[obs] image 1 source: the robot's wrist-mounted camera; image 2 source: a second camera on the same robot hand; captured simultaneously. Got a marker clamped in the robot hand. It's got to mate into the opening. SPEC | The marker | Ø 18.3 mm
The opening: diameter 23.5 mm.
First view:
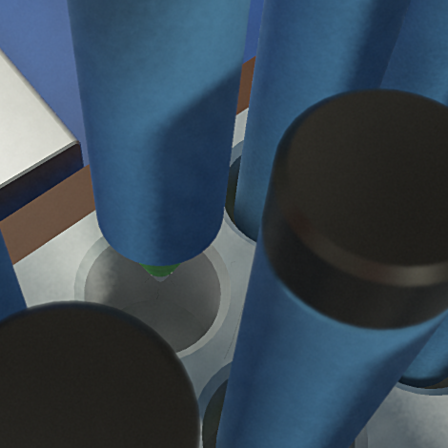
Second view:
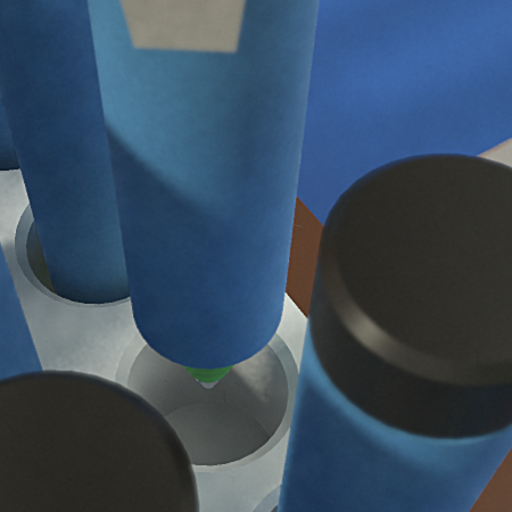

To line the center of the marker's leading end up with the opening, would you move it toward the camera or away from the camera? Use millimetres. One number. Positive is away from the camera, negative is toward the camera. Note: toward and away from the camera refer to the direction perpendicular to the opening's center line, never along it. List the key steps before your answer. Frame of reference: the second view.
The second view: lower end at (208, 382), opening at (206, 384)
The first view: lower end at (160, 276), opening at (152, 287)
Let g be the gap along the axis, d the offset away from the second view's camera, and s the offset to the right in the second view
s ≈ 0.2 mm
In the second view it looks 0.3 mm out along the axis: 0.44 g + 0.9 d = 0.3
In the first view it looks 1.4 mm across the axis (right is positive): -1.0 d - 0.08 s = 1.4
Solving: g = 3.6 mm, d = -1.4 mm
=> 1.4
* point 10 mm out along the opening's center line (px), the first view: (151, 261)
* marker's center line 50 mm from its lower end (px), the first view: (158, 86)
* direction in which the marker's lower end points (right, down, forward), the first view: [0.05, 0.52, 0.85]
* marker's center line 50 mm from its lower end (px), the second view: (205, 154)
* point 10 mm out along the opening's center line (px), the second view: (206, 352)
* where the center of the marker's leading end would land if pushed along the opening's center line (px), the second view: (208, 393)
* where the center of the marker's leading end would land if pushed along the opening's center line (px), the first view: (160, 285)
